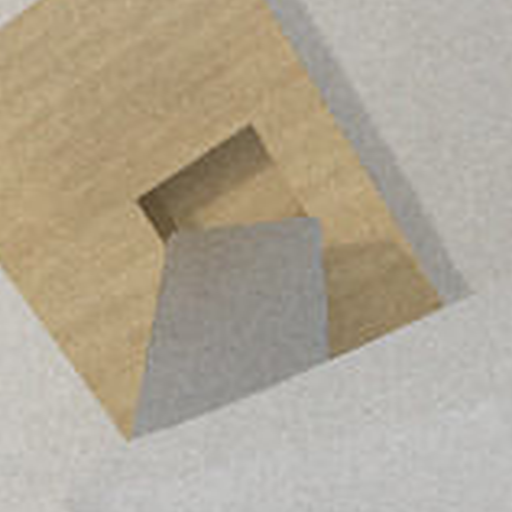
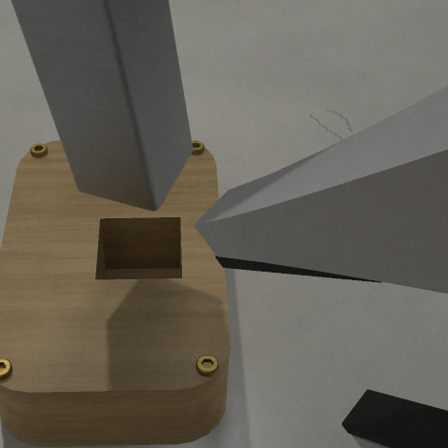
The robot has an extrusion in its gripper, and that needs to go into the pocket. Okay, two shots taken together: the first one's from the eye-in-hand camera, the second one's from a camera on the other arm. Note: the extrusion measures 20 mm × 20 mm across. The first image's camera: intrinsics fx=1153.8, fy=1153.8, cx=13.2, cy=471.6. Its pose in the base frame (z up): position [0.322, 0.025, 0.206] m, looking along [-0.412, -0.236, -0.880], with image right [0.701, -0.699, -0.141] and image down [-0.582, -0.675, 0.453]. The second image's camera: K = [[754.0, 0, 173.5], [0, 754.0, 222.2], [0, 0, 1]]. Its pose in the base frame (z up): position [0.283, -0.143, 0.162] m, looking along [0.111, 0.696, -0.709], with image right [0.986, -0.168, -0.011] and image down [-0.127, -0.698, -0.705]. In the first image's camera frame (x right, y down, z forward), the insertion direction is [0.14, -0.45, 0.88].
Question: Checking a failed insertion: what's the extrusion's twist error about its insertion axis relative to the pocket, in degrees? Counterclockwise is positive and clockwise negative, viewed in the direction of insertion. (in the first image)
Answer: -26°

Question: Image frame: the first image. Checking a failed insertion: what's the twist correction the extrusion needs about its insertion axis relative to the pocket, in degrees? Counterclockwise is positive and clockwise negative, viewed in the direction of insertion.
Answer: 26°

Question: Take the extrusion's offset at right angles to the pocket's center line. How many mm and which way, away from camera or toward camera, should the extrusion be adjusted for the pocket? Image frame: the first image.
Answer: 2.9 mm toward the camera.

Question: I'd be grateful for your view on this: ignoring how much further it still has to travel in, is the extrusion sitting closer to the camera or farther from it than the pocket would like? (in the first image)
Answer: farther

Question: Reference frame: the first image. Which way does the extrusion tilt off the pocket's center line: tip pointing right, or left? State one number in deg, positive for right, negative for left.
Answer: 4

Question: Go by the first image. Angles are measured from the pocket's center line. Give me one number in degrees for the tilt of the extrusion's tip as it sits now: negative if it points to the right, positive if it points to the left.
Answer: -4°

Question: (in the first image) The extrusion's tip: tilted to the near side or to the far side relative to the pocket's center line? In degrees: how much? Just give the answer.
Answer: 8° to the near side

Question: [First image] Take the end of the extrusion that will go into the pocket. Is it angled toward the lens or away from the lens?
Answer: Toward the lens
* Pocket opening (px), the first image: x=227, y=217
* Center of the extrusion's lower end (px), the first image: x=248, y=292
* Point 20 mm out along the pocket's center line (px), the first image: x=230, y=254
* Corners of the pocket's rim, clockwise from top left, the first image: x=134, y=199, x=250, y=122, x=320, y=235, x=205, y=305
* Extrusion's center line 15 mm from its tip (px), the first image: x=246, y=346
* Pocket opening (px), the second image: x=139, y=247
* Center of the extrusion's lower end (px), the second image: x=135, y=168
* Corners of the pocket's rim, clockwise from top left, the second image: x=100, y=218, x=180, y=217, x=182, y=278, x=95, y=279
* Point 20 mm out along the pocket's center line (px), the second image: x=135, y=188
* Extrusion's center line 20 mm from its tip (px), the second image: x=118, y=100
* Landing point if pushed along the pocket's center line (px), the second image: x=141, y=257
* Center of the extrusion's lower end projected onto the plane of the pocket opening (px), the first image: x=241, y=234

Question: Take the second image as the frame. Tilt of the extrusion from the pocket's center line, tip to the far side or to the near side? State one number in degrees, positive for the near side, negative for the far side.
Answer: -5
